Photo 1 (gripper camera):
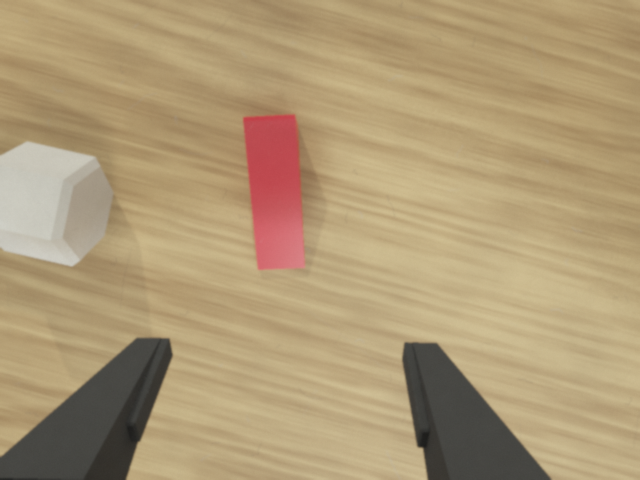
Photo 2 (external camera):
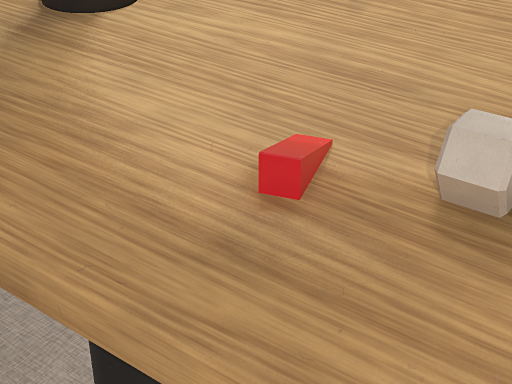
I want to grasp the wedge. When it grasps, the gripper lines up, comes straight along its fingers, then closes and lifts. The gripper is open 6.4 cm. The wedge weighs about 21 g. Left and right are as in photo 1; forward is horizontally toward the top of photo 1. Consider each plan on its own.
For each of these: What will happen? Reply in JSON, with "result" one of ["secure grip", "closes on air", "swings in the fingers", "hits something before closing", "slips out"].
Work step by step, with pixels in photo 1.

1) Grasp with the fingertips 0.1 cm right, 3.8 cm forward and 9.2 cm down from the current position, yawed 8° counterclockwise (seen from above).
Open fingertips: (236, 226) and (372, 210)
Their height above the table: 1.7 cm
Way in: clear.
Between the pads: nothing. They close 0.5 cm short of it.
Answer: {"result": "closes on air"}

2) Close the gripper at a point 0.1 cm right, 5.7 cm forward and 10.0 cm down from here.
Open fingertips: (238, 175) and (371, 177)
Their height above the table: 0.9 cm
Way in: clear.
The fingers overlap it by 0.9 cm from their tips.
Width at the pads: 2.3 cm
Once gripped, the pads press on it head-on.
Weight: about 21 g
Center of mass: (275, 177)
The pads can hold that.
Answer: {"result": "secure grip"}

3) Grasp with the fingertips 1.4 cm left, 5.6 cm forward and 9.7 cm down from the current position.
Open fingertips: (206, 179) and (340, 181)
Their height above the table: 1.1 cm
Way in: clear.
The fingers overlap it by 0.6 cm from their tips.
Width at the pads: 2.3 cm
Once gripped, the pads press on it head-on.
Weight: about 21 g
Center of mass: (275, 177)
The pads can hold that.
Answer: {"result": "secure grip"}

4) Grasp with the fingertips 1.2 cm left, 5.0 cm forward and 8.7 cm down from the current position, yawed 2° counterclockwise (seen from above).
Open fingertips: (206, 192) and (346, 188)
Their height above the table: 2.1 cm
Way in: clear.
Between the pads: nothing. They close 0.6 cm short of it.
Answer: {"result": "closes on air"}

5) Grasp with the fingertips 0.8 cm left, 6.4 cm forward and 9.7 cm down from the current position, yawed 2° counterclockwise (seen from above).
Open fingertips: (218, 163) and (353, 160)
Their height above the table: 1.2 cm
Way in: clear.
The fingers overlap it by 0.8 cm from their tips.
Width at the pads: 2.3 cm
Once gripped, the pads press on it head-on.
Weight: about 21 g
Center of mass: (275, 177)
The pads can hold that.
Answer: {"result": "secure grip"}
